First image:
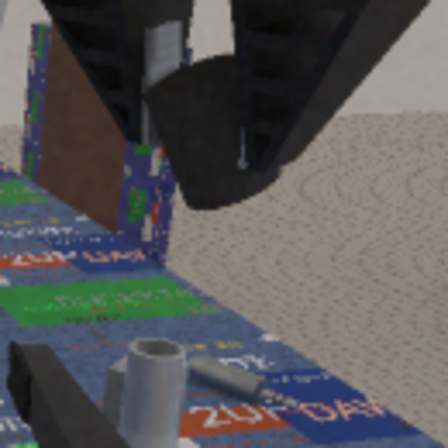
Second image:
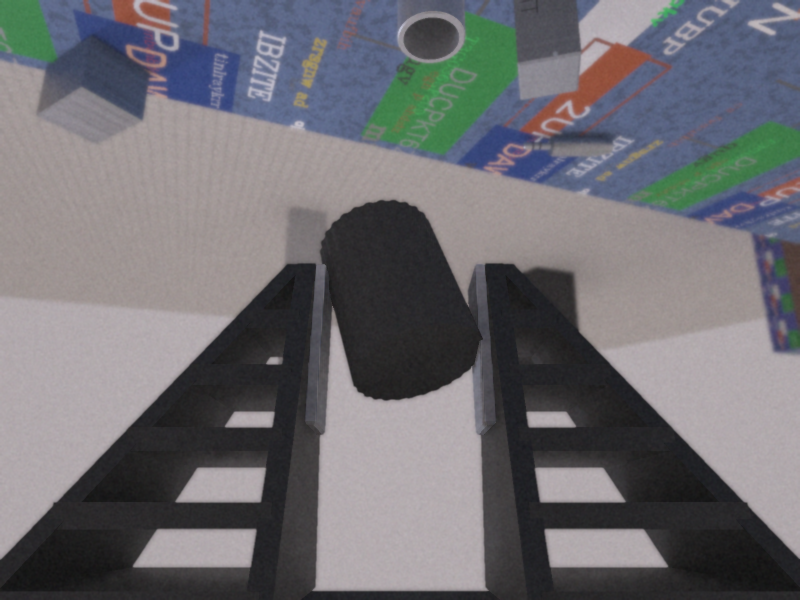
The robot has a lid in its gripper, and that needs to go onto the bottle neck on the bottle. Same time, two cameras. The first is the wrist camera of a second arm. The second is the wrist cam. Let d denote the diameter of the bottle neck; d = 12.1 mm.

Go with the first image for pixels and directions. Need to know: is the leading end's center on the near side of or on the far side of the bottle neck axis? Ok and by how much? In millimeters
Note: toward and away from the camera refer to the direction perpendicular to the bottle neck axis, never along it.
1 mm to the near side
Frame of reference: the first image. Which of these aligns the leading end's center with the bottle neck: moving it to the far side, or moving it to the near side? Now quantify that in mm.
1 mm to the far side
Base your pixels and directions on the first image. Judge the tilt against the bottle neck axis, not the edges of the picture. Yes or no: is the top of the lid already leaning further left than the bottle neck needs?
yes
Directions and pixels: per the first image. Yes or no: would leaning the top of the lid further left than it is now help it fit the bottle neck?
no
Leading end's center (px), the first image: (233, 187)
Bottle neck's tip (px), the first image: (157, 348)
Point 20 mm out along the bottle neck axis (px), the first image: (169, 259)
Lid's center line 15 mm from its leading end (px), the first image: (207, 119)
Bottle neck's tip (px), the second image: (431, 39)
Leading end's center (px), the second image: (376, 244)
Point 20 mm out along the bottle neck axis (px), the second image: (432, 139)
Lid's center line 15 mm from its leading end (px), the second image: (401, 313)
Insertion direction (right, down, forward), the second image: [0.01, -0.97, 0.25]
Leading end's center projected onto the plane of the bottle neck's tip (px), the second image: (380, 59)
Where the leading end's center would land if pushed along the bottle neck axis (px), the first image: (208, 356)
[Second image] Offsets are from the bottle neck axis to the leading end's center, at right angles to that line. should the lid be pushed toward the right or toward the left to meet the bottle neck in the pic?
toward the right
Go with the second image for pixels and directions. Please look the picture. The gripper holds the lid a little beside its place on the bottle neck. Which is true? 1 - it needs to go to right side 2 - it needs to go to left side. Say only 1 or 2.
1
